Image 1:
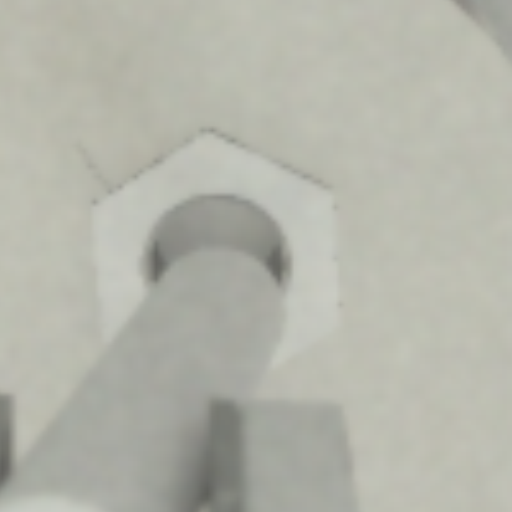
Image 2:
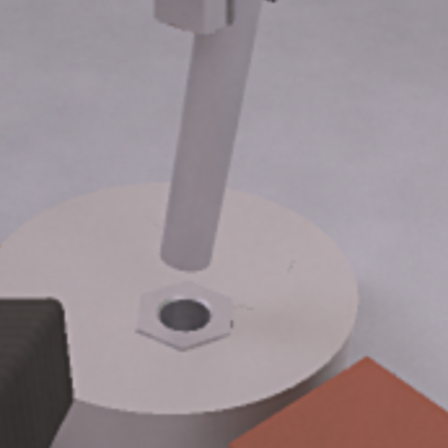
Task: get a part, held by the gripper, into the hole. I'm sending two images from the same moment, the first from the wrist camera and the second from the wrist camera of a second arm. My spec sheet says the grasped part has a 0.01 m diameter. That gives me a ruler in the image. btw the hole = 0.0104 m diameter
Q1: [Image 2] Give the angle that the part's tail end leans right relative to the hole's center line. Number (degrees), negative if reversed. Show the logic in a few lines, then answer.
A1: Tip at (185, 256)
30 mm back along its center line: (211, 111)
If it were straight, that would be at (186, 112)
The difference has a component of 24.7 px right
At about 5.84 px/mm, that's 24.7 / 5.84 = 4.2 mm
Its tail end leans asin(4.2 / 30) = 8° that way, so its tip points left
Answer: +8
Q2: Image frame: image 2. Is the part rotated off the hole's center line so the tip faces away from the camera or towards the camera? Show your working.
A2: If it were straight, the part would be seen about 54° from end-on
It's seen about 57° from end-on
Its tail end leans 57 - 54 = 3° away from the camera, so its tip points towards the camera
Answer: towards
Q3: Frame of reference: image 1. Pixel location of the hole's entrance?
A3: (216, 266)
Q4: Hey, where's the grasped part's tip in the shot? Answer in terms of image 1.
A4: (217, 314)
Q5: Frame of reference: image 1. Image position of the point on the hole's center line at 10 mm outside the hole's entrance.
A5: (217, 301)
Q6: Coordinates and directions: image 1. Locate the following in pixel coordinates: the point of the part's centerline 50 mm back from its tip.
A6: (123, 472)
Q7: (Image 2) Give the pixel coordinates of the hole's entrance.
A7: (185, 312)
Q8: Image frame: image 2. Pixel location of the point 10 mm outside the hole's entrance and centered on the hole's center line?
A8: (185, 272)
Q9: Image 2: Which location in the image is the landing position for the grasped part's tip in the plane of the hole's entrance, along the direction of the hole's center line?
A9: (185, 312)
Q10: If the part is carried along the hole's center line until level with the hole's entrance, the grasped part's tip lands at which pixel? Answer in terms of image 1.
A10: (216, 266)
